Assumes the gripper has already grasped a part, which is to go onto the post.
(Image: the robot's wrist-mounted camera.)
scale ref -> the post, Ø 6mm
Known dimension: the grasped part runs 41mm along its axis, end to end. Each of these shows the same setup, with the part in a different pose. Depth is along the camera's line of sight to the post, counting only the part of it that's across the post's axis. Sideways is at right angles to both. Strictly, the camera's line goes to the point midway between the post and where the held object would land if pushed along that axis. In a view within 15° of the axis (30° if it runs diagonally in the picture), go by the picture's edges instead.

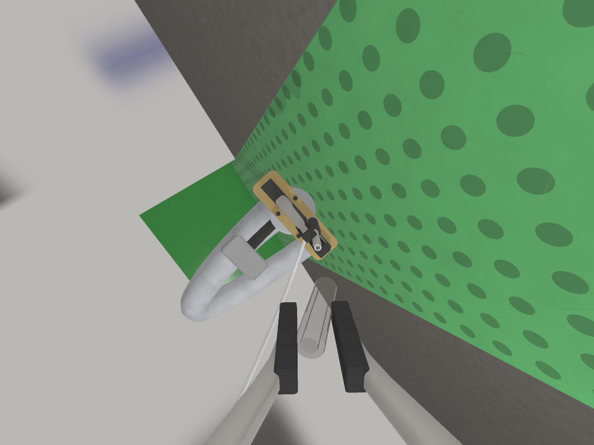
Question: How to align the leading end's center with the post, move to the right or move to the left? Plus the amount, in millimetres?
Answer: 0.0 mm
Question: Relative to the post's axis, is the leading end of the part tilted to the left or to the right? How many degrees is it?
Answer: Right, 14°
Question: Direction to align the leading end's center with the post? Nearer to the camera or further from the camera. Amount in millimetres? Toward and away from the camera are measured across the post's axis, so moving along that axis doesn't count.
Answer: Further, 0.1 mm
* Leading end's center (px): [325, 286]
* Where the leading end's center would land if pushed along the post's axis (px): [317, 247]

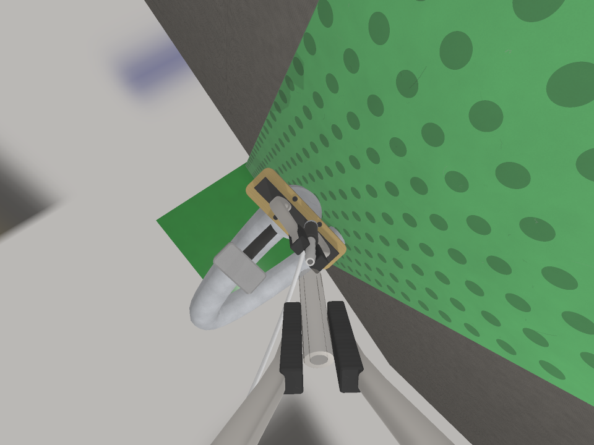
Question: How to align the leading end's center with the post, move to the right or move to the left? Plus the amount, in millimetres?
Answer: Left, 0.1 mm
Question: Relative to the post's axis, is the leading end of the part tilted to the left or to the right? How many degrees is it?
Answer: Left, 5°
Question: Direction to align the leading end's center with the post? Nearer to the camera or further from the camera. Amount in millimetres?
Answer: Nearer, 1.9 mm
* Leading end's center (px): [310, 276]
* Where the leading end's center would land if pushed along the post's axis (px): [310, 265]

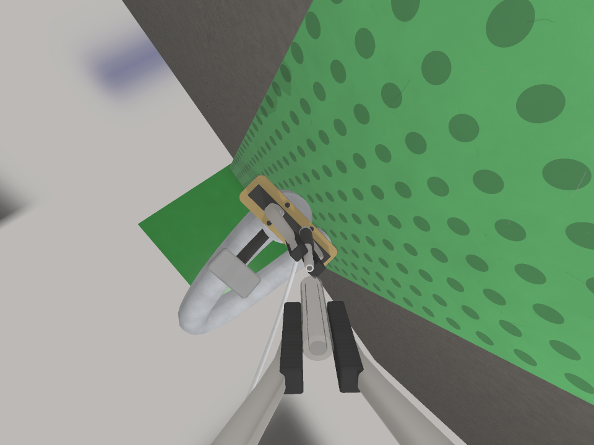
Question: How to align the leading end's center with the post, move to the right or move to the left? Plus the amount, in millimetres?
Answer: 0.0 mm
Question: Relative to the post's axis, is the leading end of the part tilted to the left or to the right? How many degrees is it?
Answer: 0°
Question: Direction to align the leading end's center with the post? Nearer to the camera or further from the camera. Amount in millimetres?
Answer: 0.0 mm
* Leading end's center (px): [311, 285]
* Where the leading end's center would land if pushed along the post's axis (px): [309, 268]

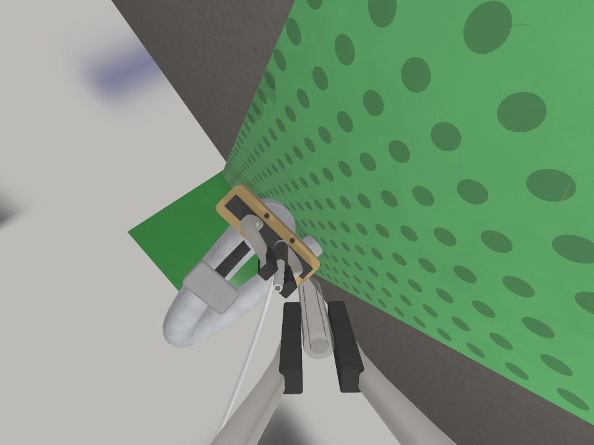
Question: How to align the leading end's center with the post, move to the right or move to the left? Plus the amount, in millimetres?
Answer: Left, 15.8 mm
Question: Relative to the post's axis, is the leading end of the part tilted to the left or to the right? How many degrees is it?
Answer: Left, 1°
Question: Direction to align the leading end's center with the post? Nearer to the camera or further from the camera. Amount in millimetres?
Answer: Further, 3.6 mm
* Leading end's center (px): [309, 287]
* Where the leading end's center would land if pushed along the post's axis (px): [308, 281]

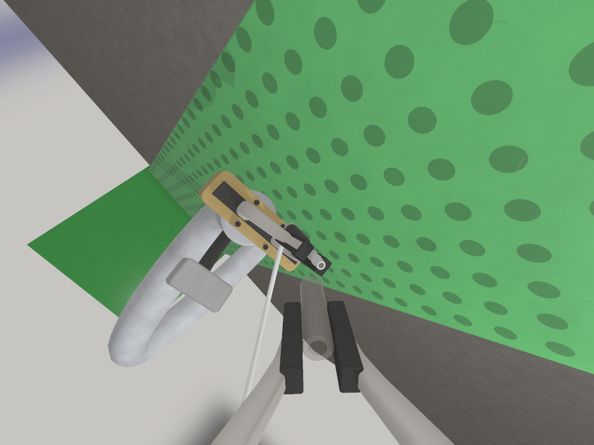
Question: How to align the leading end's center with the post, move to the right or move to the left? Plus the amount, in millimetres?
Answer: Right, 10.0 mm
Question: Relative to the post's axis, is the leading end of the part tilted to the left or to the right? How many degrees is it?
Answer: Right, 14°
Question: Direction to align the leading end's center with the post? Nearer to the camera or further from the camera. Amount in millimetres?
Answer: Nearer, 2.1 mm
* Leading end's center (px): [311, 285]
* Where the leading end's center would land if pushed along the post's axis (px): [307, 280]
